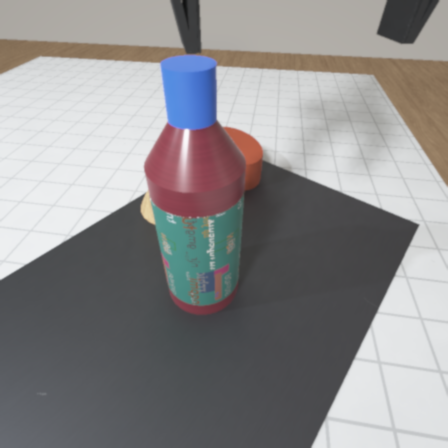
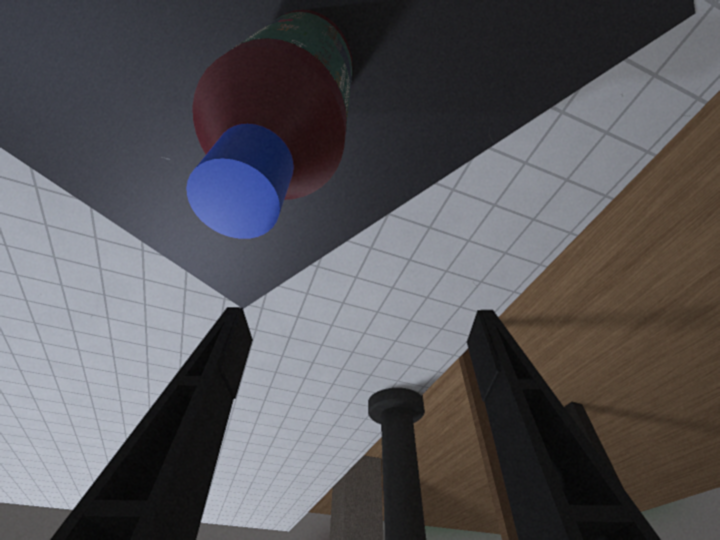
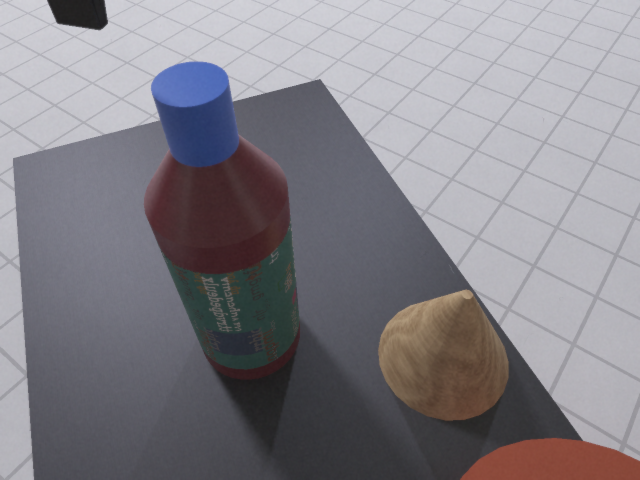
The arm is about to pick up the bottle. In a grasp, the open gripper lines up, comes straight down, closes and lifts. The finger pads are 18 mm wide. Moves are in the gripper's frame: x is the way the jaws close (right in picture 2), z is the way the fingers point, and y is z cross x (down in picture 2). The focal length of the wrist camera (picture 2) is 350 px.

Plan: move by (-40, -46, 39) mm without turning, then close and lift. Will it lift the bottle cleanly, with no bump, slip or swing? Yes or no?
Yes

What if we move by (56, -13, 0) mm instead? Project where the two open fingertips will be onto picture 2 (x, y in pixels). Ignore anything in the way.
(411, 300) and (651, 302)

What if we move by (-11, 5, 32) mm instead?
(242, 273) and (425, 274)

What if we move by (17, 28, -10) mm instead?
(301, 391) and (505, 393)
